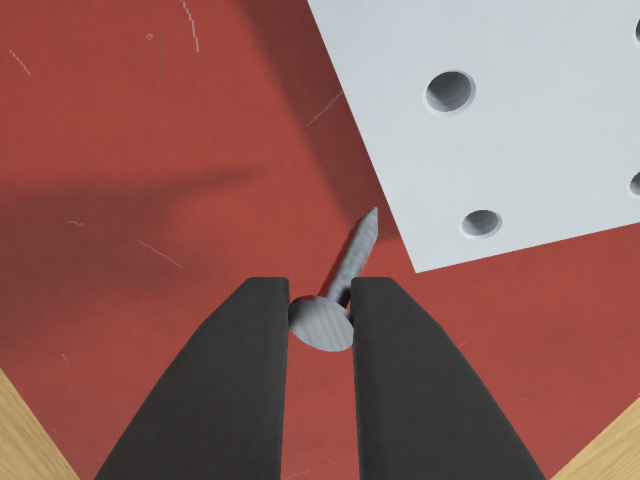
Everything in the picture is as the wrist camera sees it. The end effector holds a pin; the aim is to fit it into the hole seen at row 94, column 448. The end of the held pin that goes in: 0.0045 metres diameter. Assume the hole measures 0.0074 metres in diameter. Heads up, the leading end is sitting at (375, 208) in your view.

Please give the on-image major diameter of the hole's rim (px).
47
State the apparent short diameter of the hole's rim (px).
39
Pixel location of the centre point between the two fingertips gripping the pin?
(320, 292)
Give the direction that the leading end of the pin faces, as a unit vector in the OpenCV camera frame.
[0.35, -0.61, 0.71]
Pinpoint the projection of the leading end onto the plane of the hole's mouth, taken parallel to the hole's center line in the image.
(373, 174)
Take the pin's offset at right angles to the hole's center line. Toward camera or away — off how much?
13 mm away from the camera.
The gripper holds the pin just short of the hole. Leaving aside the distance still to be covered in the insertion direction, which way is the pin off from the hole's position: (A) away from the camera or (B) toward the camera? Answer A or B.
A
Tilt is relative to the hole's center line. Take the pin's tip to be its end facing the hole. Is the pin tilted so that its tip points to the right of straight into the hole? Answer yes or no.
yes
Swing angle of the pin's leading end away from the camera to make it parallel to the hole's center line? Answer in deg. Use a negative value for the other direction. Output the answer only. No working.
-9
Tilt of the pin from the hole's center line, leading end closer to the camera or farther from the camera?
farther
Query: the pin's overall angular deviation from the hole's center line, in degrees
19
